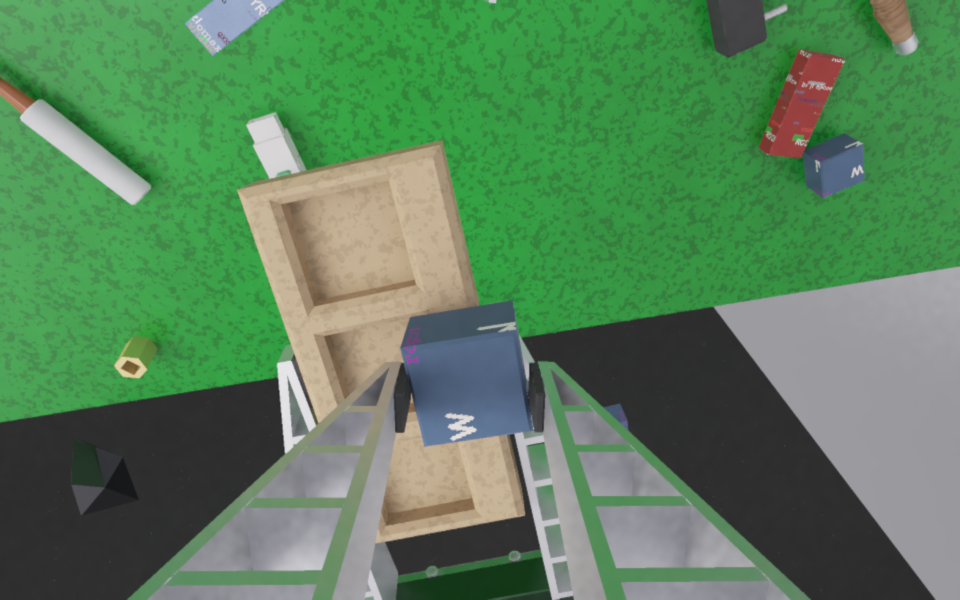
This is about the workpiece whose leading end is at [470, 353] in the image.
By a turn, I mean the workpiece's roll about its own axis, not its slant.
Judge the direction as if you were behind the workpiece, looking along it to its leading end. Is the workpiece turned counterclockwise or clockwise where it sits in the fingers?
counterclockwise
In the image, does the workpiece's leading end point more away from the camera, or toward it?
away
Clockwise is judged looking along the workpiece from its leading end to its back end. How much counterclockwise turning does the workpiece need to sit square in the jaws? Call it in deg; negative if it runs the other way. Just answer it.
11
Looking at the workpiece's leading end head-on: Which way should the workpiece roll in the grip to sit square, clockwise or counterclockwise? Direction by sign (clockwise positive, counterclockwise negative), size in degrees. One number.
-11
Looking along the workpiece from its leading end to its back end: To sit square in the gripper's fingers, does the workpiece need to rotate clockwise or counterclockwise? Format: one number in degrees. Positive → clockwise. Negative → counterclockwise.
-11
